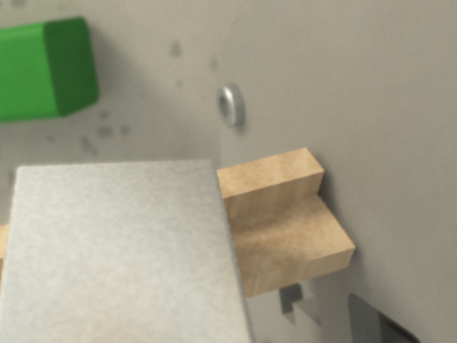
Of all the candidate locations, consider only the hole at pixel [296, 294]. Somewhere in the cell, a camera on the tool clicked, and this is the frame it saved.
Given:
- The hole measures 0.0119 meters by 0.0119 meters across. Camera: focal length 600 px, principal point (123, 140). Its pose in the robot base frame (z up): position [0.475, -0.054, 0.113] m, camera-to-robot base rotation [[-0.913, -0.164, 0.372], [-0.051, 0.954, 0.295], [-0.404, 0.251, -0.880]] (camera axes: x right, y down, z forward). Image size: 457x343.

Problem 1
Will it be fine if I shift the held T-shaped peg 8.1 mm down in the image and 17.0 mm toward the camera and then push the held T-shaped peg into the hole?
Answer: No. That move goes the wrong way. Turn the held T-shaped peg 34.2° counterclockwise, as seen from its back end. Move the held T-shaped peg 8.1 mm down in the image and 17.0 mm away from the camera. Then push it straight in.
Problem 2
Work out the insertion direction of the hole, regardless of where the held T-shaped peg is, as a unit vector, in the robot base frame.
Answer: [-0.78, -0.20, -0.59]
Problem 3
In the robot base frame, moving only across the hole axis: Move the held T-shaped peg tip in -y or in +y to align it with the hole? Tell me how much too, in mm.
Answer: +y, 16.2 mm
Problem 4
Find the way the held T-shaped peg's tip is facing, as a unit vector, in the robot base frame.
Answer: [-0.75, -0.20, -0.62]
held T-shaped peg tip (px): (326, 215)
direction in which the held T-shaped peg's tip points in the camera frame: [0.95, -0.23, 0.21]
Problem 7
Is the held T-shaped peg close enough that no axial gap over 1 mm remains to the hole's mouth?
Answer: yes
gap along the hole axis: 0.4 mm
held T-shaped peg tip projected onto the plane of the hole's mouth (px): (329, 215)
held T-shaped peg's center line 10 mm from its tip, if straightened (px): (245, 236)
